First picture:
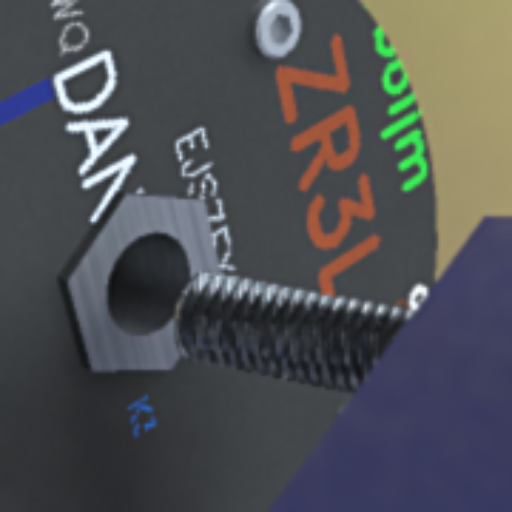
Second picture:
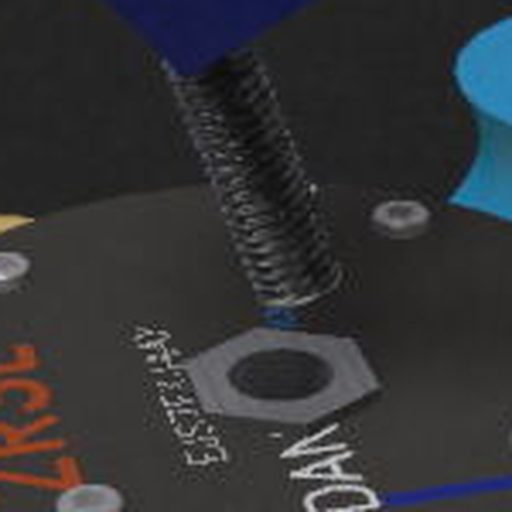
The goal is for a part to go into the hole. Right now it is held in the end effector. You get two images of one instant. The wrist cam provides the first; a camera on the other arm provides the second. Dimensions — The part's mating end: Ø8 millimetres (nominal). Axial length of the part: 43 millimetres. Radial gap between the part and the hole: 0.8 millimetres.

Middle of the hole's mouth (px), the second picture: [280, 374]
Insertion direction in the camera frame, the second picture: [-0.01, 0.83, 0.56]
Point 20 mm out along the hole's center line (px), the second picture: [274, 169]
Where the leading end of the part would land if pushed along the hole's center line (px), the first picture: [130, 290]
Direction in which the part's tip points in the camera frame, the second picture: [0.31, 0.79, 0.53]
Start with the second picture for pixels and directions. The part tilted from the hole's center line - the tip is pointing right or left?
Right
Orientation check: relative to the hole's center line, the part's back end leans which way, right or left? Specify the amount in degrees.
Left, 18°
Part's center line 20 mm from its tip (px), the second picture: [220, 84]
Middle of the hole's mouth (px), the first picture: [149, 284]
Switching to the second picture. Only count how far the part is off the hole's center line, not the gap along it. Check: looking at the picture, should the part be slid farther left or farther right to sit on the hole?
Farther left
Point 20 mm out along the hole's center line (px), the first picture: [304, 341]
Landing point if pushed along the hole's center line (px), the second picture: [303, 374]
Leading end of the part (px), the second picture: [301, 287]
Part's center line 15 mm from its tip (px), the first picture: [351, 346]
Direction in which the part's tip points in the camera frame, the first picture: [-0.93, -0.16, 0.34]
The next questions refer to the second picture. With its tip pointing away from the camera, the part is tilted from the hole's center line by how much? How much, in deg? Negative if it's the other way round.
-1
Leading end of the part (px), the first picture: [195, 314]
